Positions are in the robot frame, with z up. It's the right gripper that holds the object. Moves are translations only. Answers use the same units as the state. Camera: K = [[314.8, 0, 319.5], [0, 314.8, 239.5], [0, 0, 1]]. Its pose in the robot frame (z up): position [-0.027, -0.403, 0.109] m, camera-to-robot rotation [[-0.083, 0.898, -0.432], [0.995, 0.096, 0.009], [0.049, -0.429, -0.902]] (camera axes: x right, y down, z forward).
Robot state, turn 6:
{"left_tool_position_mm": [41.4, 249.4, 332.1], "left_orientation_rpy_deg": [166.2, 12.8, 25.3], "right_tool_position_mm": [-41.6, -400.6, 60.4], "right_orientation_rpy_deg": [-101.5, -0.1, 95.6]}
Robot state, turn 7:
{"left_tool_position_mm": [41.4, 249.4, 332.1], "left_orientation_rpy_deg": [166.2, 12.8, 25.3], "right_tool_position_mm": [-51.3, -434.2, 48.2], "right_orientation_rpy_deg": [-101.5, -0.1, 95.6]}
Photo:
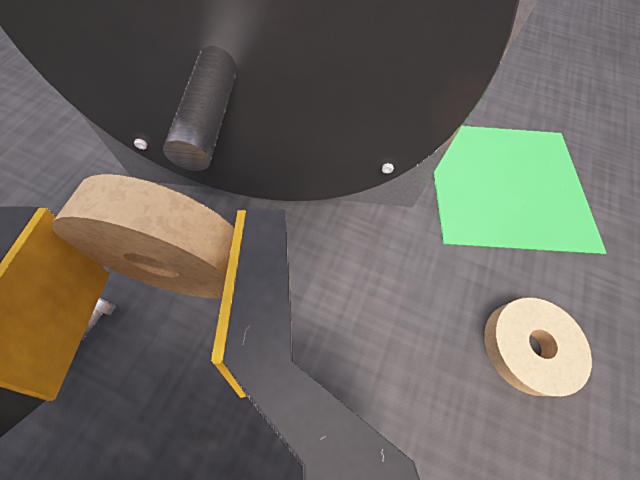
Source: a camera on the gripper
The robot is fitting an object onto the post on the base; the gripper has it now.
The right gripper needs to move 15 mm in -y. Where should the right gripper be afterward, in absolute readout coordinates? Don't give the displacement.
[-51.3, -449.2, 48.2]
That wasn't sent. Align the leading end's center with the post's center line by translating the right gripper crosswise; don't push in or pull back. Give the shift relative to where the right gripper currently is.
[0.0, 0.0, 3.1]
